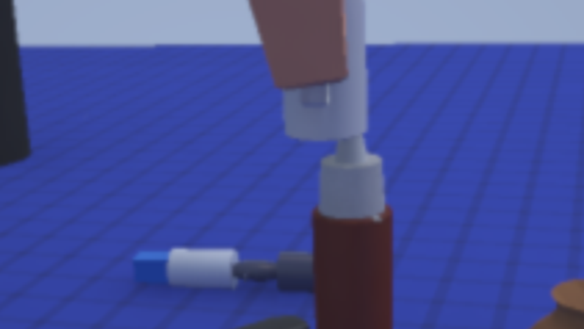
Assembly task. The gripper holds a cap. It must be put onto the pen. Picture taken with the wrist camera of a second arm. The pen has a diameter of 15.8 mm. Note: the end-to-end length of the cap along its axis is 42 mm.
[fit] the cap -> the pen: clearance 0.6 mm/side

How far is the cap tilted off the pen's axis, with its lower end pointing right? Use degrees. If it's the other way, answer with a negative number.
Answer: 0
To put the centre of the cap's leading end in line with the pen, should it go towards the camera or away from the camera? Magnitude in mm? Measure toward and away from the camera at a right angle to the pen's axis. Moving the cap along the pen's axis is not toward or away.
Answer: Unclear from this view: somewhere between 2 mm away and 15 mm away. I'd look again from closer, or from another side.
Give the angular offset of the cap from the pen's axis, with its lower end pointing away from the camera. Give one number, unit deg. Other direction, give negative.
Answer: 1
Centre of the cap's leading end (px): [326, 131]
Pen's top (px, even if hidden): [350, 127]
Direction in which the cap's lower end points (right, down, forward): [0.06, 0.94, 0.34]
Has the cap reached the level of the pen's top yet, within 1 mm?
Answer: Yes
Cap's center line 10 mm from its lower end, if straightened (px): [324, 88]
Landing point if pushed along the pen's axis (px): [326, 132]
